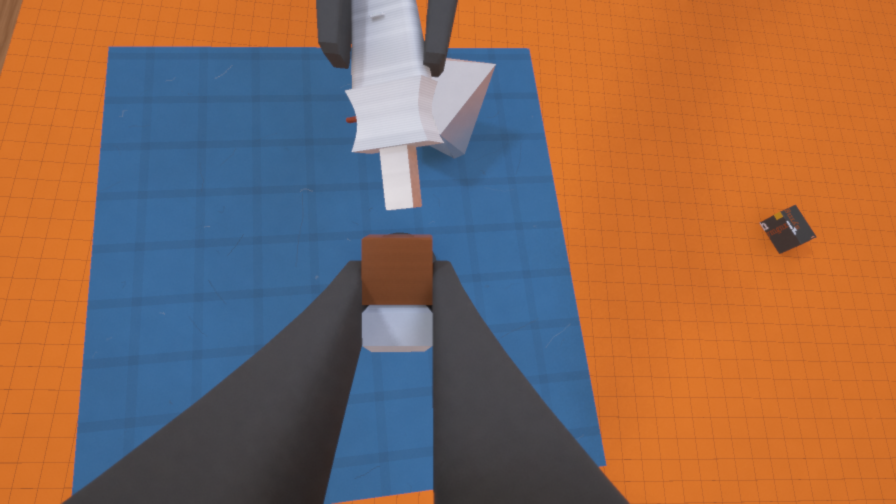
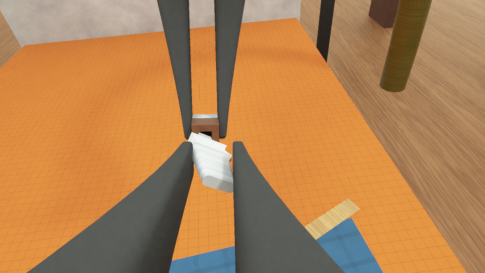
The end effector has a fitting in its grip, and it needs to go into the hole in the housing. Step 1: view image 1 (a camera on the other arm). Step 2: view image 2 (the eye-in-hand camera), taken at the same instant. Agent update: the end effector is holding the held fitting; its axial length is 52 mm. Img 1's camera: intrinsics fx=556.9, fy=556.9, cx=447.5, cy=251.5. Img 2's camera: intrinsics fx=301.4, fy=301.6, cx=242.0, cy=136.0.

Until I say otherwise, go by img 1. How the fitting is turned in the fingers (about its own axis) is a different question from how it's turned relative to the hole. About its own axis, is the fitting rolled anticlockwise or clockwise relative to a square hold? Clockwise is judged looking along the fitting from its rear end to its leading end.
clockwise

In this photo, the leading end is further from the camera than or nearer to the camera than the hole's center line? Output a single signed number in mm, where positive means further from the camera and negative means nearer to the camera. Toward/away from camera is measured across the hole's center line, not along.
-0.4

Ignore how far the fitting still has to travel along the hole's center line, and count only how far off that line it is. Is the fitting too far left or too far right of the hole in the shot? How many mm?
Right, 1.2 mm

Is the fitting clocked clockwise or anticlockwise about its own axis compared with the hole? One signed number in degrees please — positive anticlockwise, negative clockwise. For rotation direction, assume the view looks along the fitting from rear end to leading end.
-25

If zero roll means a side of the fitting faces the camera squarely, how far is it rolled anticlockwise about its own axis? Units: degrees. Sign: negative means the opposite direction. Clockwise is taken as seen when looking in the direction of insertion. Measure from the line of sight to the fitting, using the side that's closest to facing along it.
-28

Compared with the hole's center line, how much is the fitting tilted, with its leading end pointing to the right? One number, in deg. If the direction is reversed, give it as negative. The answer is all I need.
6
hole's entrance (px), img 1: (398, 235)
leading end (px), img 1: (404, 208)
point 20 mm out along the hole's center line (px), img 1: (398, 140)
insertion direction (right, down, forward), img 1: [0.00, 1.00, 0.09]
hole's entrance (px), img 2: (205, 135)
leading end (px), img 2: (203, 138)
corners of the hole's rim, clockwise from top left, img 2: (199, 131), (211, 131), (212, 139), (199, 139)
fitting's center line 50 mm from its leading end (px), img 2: (218, 181)
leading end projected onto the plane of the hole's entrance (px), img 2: (203, 134)
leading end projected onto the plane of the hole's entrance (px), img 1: (404, 236)

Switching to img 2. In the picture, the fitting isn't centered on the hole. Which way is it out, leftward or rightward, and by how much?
Leftward, 1.2 mm

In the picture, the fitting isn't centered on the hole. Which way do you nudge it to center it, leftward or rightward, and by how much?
Rightward, 1.2 mm
